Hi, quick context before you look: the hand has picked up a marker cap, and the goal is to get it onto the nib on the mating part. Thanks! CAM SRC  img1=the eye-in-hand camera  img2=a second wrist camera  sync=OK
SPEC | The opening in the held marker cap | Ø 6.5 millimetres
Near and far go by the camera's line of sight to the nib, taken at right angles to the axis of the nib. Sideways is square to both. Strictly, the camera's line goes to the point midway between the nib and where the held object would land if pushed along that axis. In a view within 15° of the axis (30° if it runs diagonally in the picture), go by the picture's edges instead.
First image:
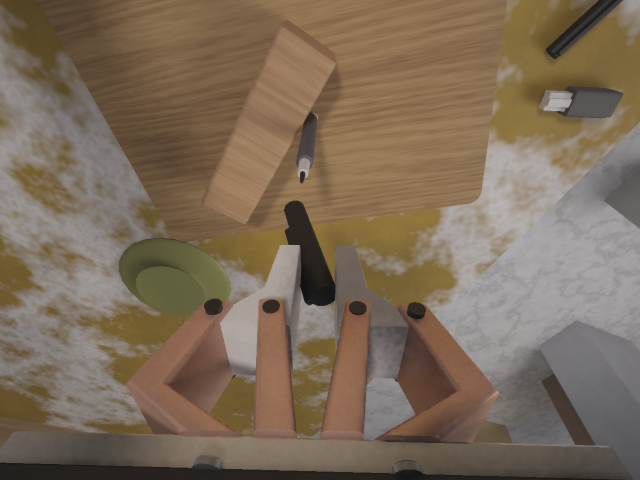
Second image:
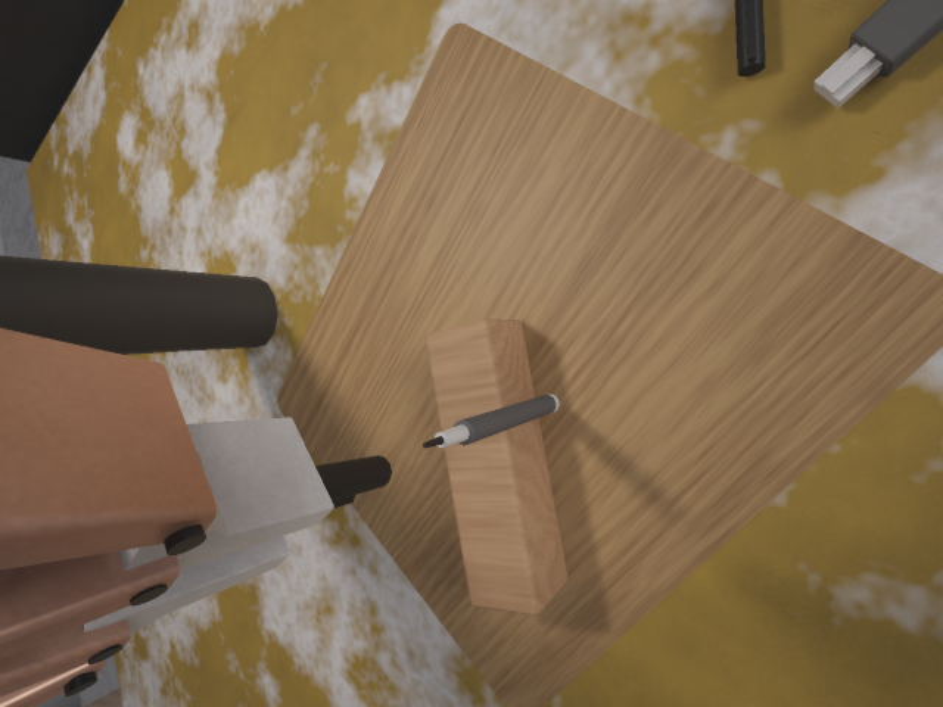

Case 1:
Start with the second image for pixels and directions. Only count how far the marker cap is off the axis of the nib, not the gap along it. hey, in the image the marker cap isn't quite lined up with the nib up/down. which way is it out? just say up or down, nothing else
down
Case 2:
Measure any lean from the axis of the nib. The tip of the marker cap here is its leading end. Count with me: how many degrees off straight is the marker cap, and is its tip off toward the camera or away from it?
15 degrees, away from the camera.
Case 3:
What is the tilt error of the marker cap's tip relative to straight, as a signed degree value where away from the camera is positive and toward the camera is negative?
+15°
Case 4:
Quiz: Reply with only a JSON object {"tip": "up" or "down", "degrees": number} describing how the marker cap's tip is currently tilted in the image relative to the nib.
{"tip": "down", "degrees": 4}
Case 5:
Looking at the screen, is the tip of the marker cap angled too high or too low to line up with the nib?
Too low
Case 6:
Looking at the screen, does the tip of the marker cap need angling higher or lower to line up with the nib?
Higher
